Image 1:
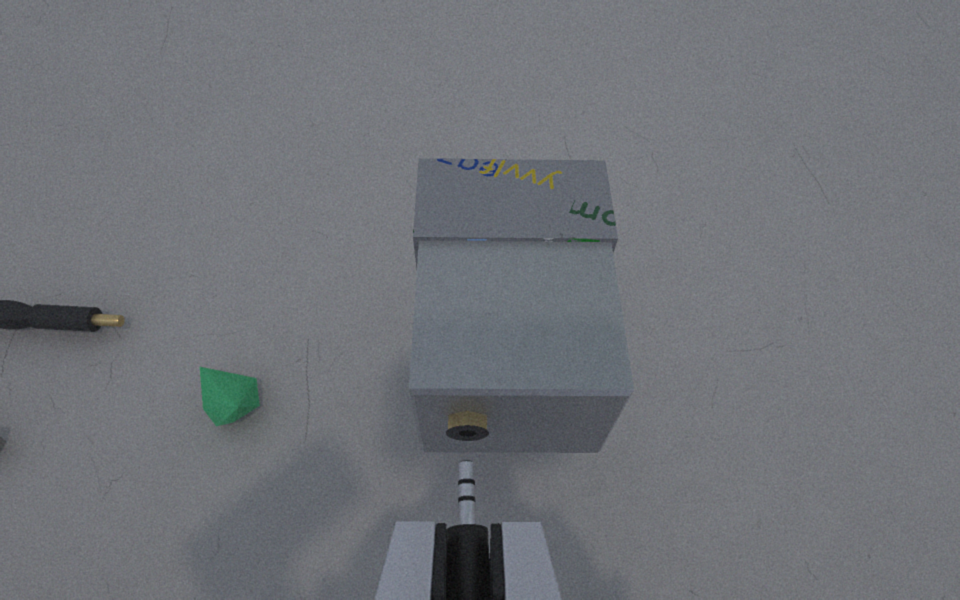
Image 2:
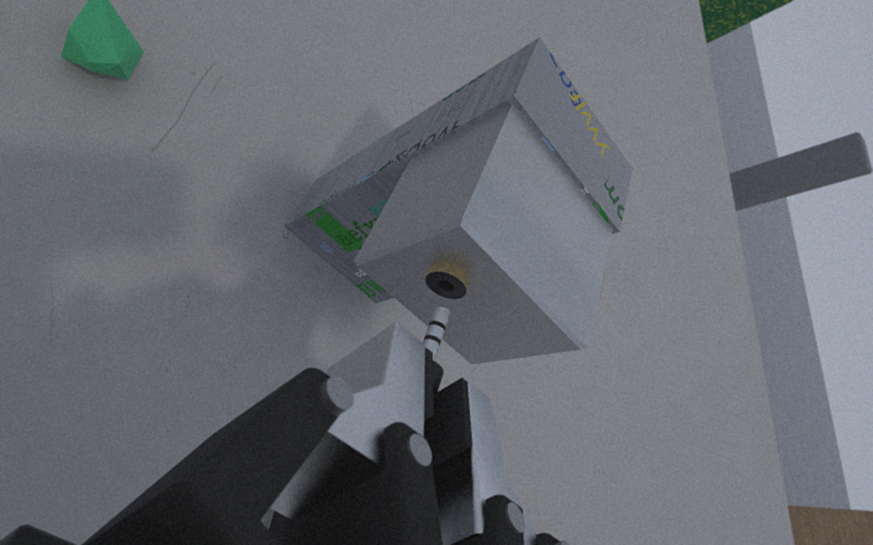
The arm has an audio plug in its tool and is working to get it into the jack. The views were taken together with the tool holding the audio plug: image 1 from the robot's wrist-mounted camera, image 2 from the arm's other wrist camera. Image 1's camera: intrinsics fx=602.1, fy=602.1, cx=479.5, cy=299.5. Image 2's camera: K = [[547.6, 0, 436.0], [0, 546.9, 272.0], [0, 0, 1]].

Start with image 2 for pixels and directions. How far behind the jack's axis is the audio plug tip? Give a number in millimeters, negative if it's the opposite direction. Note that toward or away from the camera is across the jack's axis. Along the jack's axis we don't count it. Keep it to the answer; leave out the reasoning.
-2.5
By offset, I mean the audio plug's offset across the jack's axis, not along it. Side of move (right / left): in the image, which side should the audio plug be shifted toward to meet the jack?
Left
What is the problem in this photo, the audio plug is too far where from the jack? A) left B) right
B
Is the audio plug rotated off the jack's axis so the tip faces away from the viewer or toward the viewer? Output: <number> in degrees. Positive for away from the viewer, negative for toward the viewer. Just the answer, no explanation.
1
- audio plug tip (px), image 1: x=466, y=461
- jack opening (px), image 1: x=467, y=433
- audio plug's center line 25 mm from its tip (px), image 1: x=468, y=590
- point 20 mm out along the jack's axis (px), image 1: x=466, y=526
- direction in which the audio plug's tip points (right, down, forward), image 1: [-0.03, -0.81, 0.58]
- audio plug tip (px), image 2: x=443, y=309
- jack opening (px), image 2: x=445, y=285
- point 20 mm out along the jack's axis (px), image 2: x=413, y=361
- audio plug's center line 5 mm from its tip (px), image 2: x=436, y=328
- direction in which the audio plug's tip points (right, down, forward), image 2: [0.28, -0.76, 0.58]
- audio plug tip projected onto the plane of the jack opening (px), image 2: x=454, y=282
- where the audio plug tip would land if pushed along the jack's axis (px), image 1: x=466, y=428
